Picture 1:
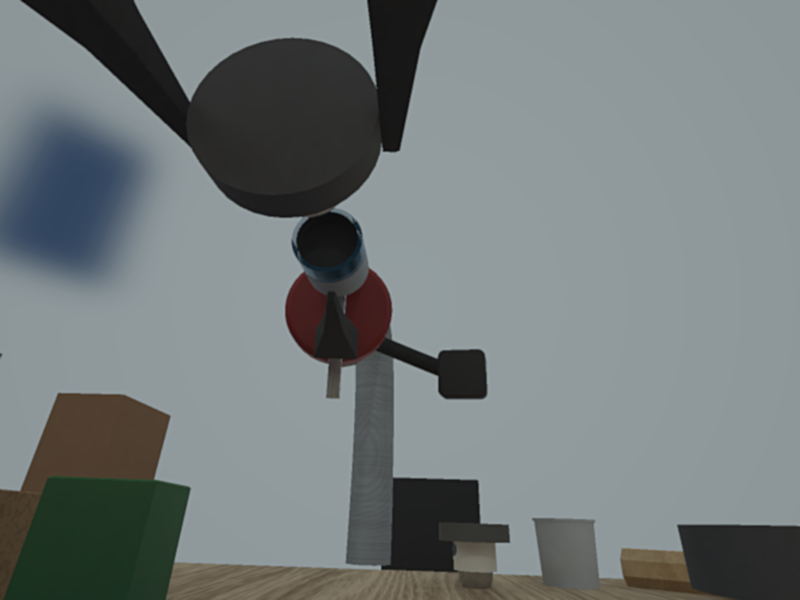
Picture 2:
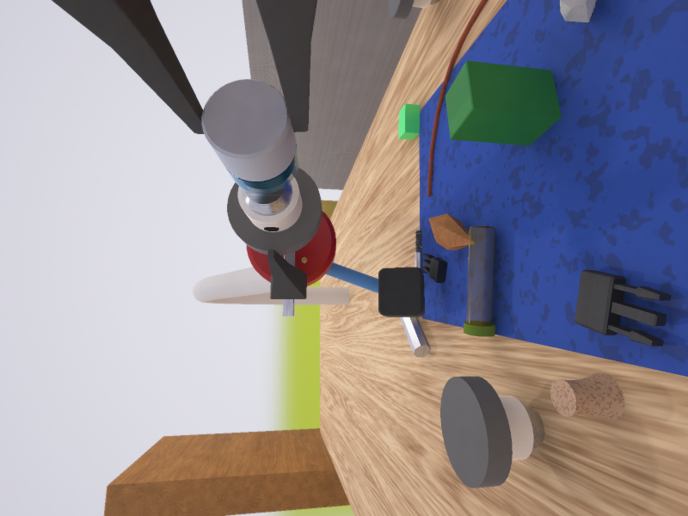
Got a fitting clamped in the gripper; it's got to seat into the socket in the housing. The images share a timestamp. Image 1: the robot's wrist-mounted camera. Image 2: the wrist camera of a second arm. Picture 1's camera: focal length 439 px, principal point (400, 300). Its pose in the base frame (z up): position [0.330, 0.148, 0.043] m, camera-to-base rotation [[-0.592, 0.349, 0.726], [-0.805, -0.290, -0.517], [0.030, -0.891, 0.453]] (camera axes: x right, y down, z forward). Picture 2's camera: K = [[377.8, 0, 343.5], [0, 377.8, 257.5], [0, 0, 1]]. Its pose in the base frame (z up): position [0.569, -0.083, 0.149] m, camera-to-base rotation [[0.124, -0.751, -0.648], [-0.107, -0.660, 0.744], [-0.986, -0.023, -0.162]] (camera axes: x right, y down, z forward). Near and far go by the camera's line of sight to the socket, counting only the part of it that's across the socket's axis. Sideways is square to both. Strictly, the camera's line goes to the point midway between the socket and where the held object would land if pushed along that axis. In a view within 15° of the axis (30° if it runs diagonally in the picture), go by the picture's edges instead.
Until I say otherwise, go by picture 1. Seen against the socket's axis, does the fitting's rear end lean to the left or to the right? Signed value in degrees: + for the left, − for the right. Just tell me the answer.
0
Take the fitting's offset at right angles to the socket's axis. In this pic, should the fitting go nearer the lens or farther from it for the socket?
Nearer
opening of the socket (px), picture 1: (327, 238)
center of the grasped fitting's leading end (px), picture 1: (313, 193)
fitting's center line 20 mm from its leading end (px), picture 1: (302, 162)
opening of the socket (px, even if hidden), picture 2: (263, 160)
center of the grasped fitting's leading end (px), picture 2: (264, 184)
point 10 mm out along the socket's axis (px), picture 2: (267, 169)
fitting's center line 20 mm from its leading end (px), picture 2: (271, 198)
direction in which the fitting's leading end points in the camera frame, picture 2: [0.02, -0.20, -0.98]
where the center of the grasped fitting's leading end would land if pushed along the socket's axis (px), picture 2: (252, 159)
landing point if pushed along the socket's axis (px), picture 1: (326, 228)
